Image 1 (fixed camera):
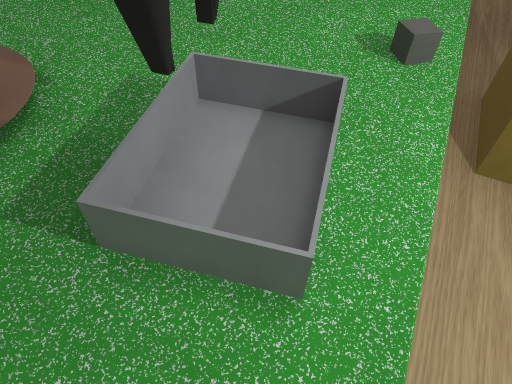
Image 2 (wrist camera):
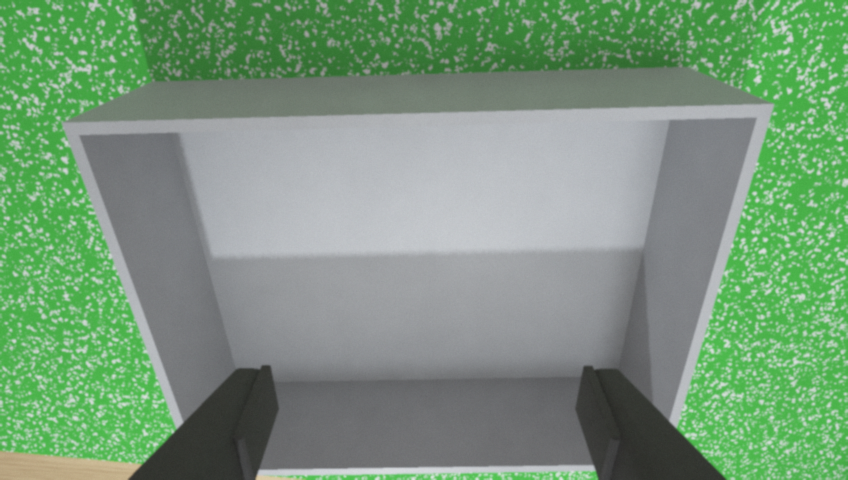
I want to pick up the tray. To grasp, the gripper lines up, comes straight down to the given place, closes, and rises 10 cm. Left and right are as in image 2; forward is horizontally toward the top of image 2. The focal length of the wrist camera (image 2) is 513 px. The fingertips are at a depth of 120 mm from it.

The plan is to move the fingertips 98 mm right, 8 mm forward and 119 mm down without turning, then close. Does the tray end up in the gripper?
Yes.

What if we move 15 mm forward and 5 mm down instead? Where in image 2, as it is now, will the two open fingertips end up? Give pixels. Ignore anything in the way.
(272, 321) and (581, 321)

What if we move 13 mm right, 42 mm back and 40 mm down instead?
(361, 391) and (568, 391)

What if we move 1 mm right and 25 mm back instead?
(291, 456) and (567, 457)

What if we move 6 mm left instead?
(251, 386) and (554, 386)

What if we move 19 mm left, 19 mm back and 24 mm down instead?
(242, 375) and (484, 375)
